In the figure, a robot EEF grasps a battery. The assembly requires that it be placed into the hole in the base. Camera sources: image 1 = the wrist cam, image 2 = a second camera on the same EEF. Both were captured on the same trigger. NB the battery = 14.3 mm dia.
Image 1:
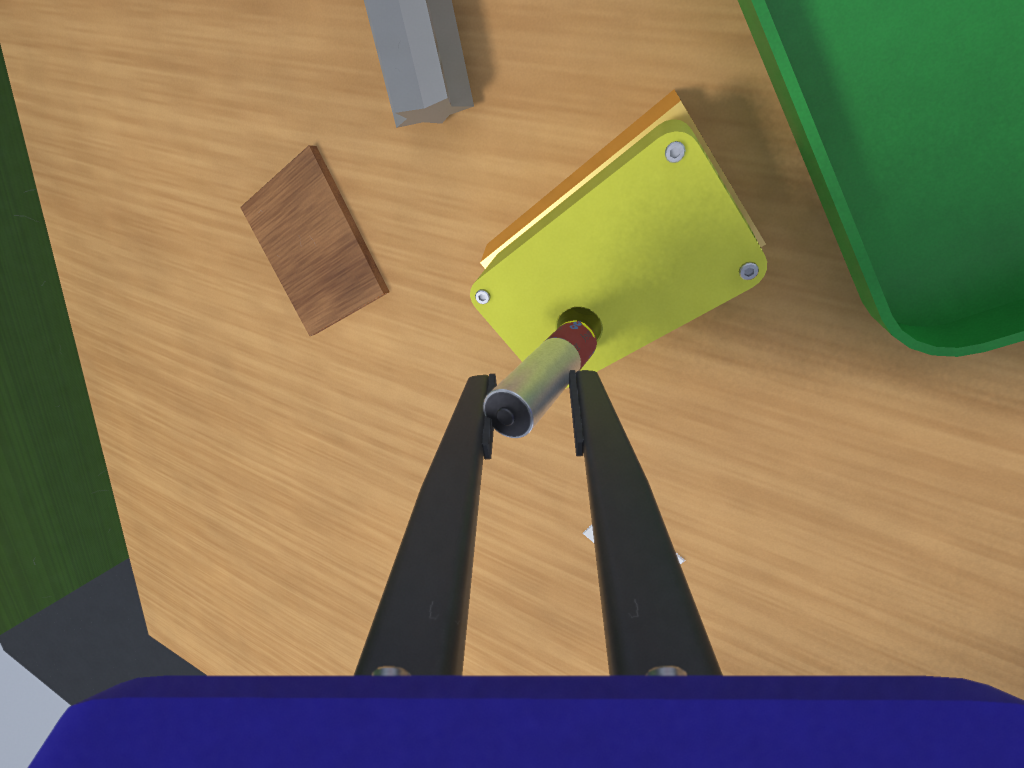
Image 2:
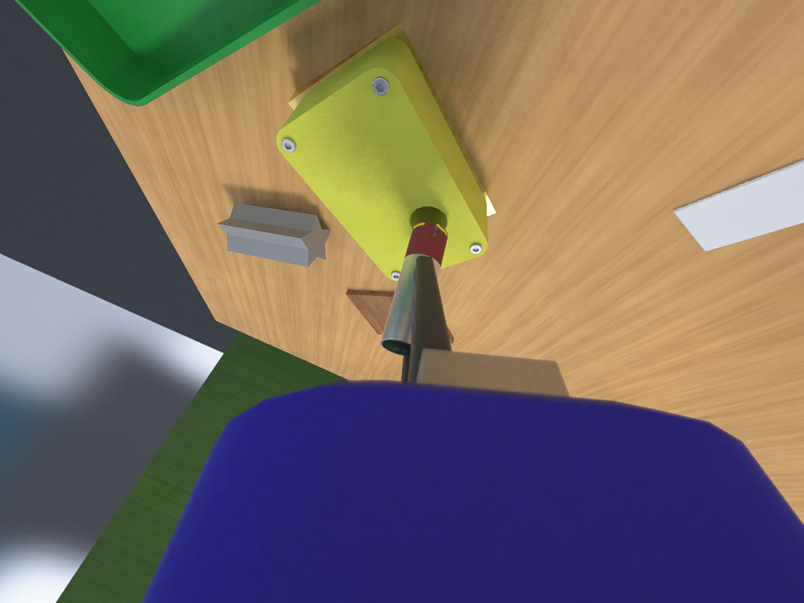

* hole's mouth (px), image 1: (578, 328)
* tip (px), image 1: (576, 340)
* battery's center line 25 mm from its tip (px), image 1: (546, 372)
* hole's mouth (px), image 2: (428, 222)
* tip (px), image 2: (430, 233)
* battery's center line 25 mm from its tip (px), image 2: (416, 286)
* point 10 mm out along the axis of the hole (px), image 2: (425, 238)
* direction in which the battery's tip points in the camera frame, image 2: [0.24, -0.86, 0.45]
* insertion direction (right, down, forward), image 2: [0.13, -0.76, 0.64]
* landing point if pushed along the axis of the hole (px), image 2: (431, 223)
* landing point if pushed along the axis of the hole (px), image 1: (578, 331)

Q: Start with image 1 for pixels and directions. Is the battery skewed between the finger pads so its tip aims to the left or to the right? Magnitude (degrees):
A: 24 degrees right

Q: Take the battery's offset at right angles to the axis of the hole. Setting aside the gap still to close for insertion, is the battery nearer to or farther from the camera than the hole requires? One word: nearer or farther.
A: farther

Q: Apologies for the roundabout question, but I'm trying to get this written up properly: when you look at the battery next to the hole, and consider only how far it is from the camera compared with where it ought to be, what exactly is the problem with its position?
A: It's too far from the camera

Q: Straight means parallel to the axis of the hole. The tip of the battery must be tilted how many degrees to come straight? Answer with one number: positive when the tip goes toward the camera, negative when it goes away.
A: +2°

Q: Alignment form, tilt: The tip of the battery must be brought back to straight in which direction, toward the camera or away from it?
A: The tip must be brought back 2° toward the camera.

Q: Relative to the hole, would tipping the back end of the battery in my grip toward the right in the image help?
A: Yes

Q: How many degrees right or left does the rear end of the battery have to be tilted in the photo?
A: 14° right.
